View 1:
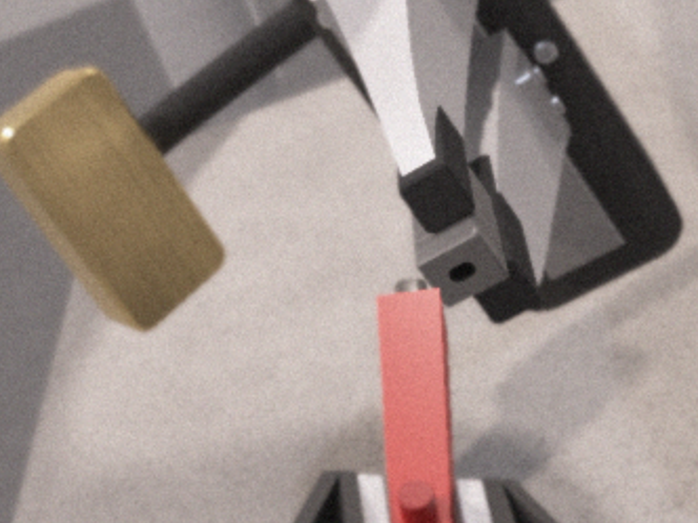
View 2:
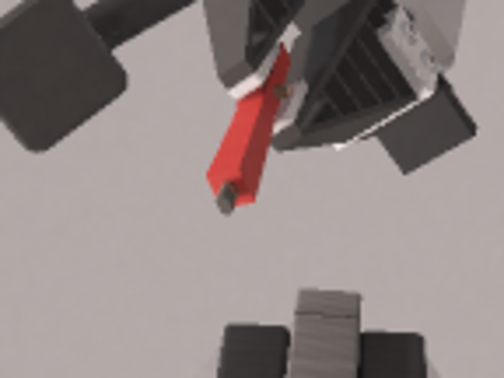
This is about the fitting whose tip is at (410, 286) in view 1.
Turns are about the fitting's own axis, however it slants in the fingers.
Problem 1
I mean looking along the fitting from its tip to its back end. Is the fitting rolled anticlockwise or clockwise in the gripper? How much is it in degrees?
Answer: Clockwise, 17 degrees
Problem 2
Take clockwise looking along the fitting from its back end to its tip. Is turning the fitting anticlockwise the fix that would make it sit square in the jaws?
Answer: No
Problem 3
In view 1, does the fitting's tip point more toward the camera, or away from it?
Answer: Away
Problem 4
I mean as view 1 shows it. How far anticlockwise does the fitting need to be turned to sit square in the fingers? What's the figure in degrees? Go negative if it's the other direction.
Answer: -17
